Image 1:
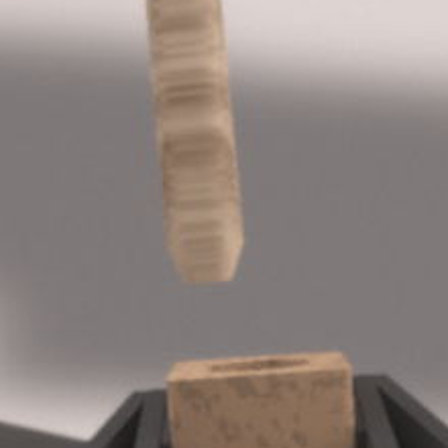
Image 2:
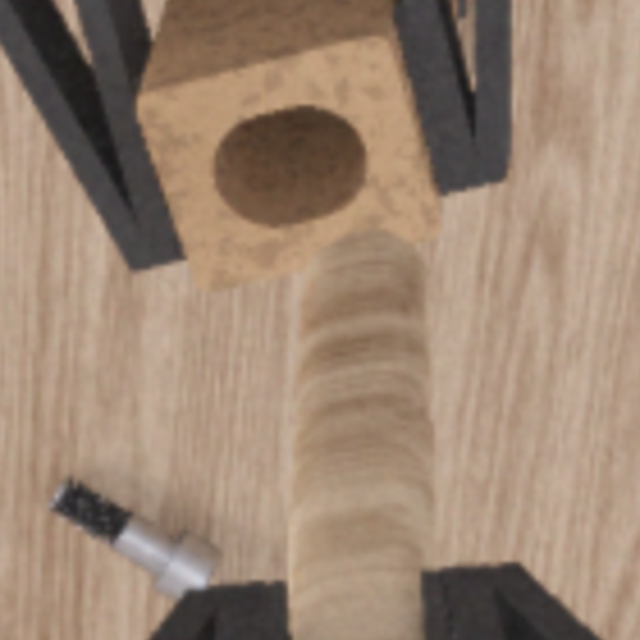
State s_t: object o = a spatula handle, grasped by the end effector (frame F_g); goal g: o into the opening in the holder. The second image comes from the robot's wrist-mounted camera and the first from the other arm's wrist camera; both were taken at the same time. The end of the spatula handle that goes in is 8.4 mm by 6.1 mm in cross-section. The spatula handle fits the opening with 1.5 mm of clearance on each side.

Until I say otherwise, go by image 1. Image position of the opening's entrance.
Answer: (258, 365)

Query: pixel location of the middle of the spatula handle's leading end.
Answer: (208, 281)

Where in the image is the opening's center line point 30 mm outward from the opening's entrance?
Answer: (239, 88)

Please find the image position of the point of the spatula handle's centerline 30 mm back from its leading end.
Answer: (184, 13)

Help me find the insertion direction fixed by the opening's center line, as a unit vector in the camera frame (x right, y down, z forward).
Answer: [0.06, 0.99, 0.09]

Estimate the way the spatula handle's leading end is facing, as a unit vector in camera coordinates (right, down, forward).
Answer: [0.09, 0.99, 0.12]

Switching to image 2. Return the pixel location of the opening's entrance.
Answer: (290, 167)

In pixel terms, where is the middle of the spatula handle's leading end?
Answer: (365, 254)

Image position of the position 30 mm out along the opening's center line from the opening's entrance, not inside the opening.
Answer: (266, 366)

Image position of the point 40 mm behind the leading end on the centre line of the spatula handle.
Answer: (362, 550)

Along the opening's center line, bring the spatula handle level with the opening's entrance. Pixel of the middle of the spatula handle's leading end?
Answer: (368, 197)

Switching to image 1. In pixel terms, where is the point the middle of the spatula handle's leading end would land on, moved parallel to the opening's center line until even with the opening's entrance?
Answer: (214, 364)

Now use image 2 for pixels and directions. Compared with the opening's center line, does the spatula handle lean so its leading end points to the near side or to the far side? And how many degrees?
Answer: Far side, 2 degrees

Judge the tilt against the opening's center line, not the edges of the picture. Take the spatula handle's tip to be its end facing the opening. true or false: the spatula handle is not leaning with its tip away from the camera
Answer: false

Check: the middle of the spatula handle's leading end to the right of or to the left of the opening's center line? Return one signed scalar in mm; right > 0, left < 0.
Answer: +5.9

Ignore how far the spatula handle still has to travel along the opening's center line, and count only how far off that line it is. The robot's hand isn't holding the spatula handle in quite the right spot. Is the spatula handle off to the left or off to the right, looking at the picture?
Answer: It's off to the right.

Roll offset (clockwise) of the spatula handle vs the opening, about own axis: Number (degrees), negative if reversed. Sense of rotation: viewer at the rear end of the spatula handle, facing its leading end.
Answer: +3

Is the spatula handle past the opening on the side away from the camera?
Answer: Yes

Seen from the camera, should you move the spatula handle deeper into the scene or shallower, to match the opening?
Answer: Shallower

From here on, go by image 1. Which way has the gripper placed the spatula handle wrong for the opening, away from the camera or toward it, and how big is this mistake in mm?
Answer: Away from the camera, 3.9 mm.

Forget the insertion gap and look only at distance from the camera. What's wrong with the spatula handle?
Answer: Too far from the camera.
